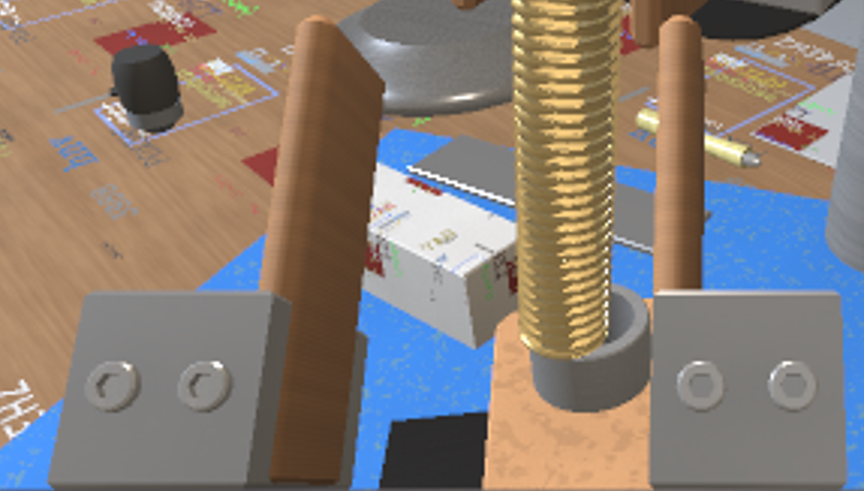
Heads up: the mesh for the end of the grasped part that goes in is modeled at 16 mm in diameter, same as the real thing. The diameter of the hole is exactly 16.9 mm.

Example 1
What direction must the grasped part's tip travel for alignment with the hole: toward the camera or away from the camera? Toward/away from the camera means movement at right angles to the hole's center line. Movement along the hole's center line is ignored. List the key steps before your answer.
Lower end at (564, 329), hole at (588, 317)
Gap along the axis ≈ 2.9 mm
Pushed straight in, it lands at (565, 342)
Its miss has a component of 21.4 px toward the camera
Scale that way ≈ 3.58 px/mm
Offset = 21.4 / 3.58 = 6.0 mm
So: away

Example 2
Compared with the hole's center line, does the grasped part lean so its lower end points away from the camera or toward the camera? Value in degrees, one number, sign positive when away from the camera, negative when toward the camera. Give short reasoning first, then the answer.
Lower end at (564, 329)
50 mm back along its center line: (566, 87)
If it were straight, that would be at (537, 72)
The difference has a component of 15.1 px toward the camera
At about 2.92 px/mm, that's 15.1 / 2.92 = 5.2 mm
Its tail end leans asin(5.2 / 50) = 6° that way, so its lower end points away from the camera
So: 6

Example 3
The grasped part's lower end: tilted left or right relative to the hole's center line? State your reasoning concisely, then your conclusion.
Lower end at (564, 329)
50 mm back along its center line: (566, 87)
If it were straight, that would be at (537, 72)
The difference has a component of 27.6 px right
At about 6.7 px/mm, that's 27.6 / 6.7 = 4.1 mm
Its tail end leans asin(4.1 / 50) = 5° that way, so its lower end points left
So: left

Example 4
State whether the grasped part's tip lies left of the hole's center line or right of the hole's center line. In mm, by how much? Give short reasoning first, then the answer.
Lower end at (564, 329), hole at (588, 317)
Gap along the axis ≈ 2.9 mm
Pushed straight in, it lands at (565, 342)
Its miss has a component of 24.9 px left
Scale that way ≈ 5.66 px/mm
Offset = 24.9 / 5.66 = 4.4 mm
So: left, 4.4 mm
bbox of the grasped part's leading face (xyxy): [522, 300, 605, 359]
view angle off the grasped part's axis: 45°
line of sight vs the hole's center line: 51°
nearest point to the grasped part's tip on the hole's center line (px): (587, 304)
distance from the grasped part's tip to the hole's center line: 7.4 mm
